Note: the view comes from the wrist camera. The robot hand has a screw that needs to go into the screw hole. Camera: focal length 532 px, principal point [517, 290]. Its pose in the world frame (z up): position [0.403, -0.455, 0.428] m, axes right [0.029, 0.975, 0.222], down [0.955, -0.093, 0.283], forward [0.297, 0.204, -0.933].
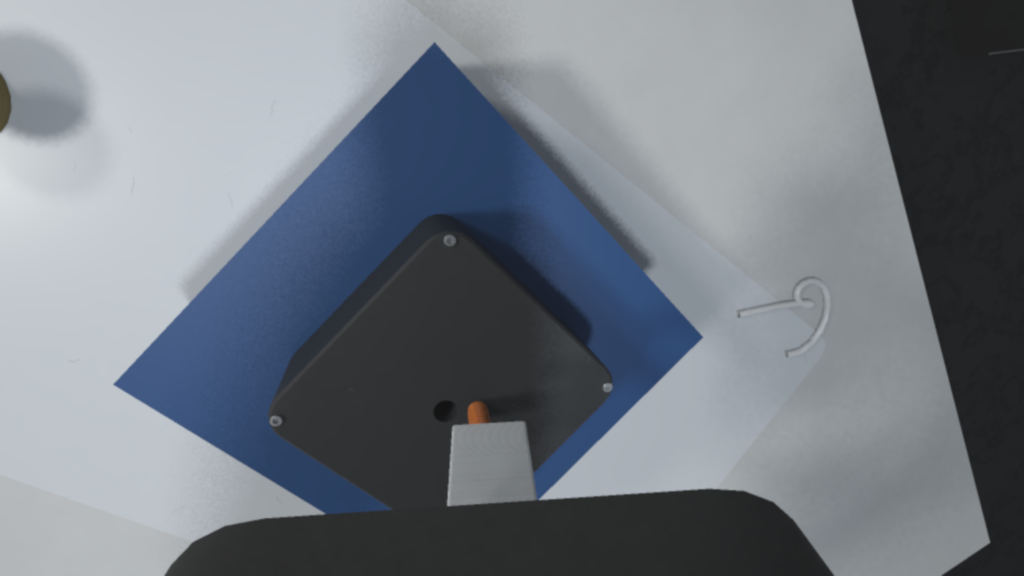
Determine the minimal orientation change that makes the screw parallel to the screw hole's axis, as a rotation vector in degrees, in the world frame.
[-5, 4, 0]
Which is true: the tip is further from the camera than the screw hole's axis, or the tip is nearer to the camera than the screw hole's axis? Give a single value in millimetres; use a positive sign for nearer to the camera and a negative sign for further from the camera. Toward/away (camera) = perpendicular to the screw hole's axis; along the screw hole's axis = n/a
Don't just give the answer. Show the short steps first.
Tip at [477, 410], screw hole at [445, 411]
Gap along the axis ≈ 0.6 mm
Pushed straight in, it lands at [477, 409]
Its miss has a component of 7.1 px further from the camera
Scale that way ≈ 2.3 px/mm
Offset = 7.1 / 2.3 = 3.1 mm
Answer: -3.1
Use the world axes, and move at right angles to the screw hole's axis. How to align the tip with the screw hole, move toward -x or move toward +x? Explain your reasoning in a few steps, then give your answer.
Move to the right ≈ -11.9 mm, along [-0.16, 0.99, 0.00]
Move further from the camera ≈ -3.1 mm, along [0.99, 0.16, 0.00]
x: -11.9 × -0.16 + -3.1 × 0.99 = -1.2 mm
Answer: -x
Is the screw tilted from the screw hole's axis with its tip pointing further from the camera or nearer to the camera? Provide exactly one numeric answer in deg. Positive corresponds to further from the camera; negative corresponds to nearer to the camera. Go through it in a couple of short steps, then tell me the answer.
Tip at [477, 410]
10 mm back along its center line: [479, 422]
If it were straight, that would be at [481, 423]
The difference has a component of 2.1 px nearer to the camera
At about 2.37 px/mm, that's 2.1 / 2.37 = 0.9 mm
Its back end leans asin(0.9 / 10) = 5° that way, so its tip points further from the camera
Answer: +5
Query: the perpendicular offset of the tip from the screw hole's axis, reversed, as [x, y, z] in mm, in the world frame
[-1.2, -12.3, 0.0]
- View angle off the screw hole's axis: 30 deg
